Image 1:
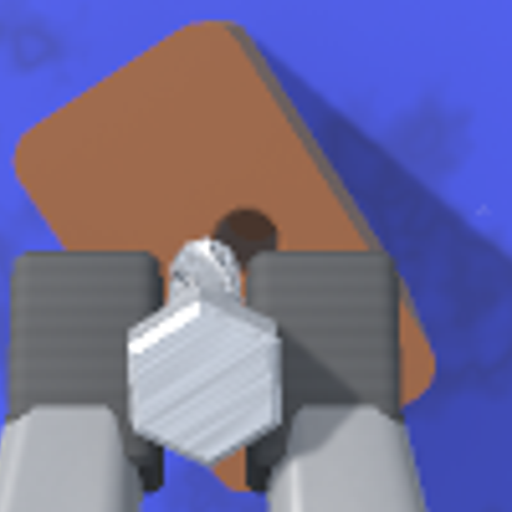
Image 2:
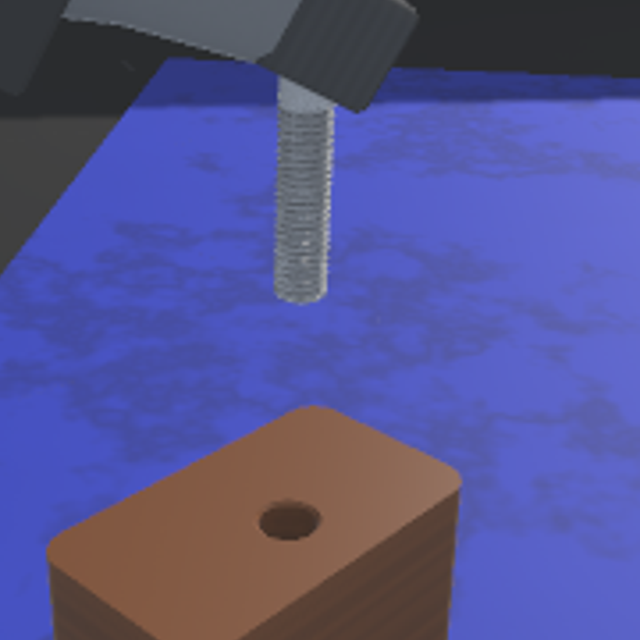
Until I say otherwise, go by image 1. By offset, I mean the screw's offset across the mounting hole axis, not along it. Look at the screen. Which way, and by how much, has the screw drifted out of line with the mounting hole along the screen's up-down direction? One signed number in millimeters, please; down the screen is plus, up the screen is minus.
-1.7 mm

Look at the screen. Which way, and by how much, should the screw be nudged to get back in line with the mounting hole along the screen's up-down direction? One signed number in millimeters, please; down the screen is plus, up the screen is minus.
+1.7 mm

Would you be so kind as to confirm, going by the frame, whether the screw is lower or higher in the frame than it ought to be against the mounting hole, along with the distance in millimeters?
Higher, 1.7 mm

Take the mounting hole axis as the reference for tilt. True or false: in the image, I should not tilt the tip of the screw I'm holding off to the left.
True

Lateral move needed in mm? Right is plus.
2.8 mm
